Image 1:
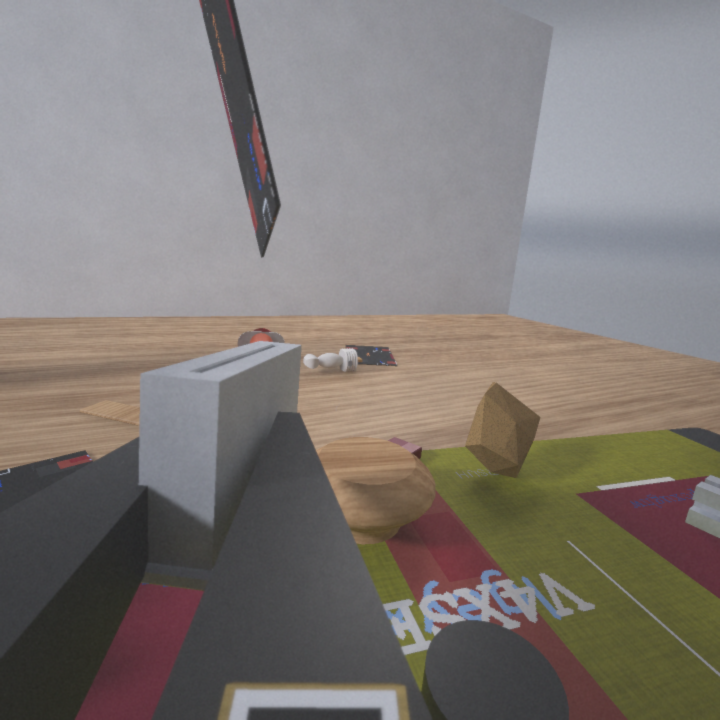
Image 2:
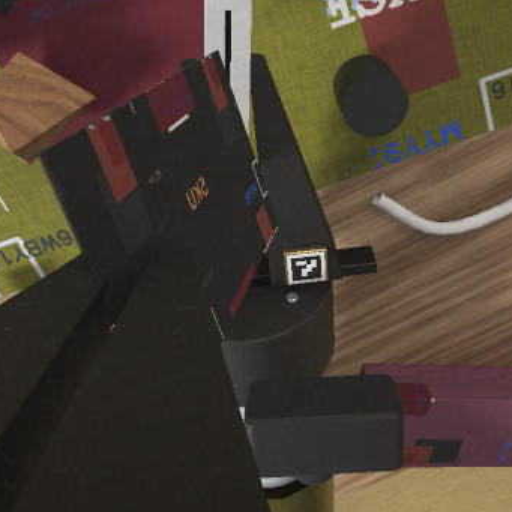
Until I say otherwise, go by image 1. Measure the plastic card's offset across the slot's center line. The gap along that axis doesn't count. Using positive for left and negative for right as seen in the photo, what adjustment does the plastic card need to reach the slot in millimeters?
+3.8 mm
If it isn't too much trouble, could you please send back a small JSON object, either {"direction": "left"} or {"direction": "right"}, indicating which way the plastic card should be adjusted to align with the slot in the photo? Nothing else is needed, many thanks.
{"direction": "left"}
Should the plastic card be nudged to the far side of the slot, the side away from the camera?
Yes
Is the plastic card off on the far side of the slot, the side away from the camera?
No
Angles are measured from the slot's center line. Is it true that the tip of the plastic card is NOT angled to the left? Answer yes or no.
yes
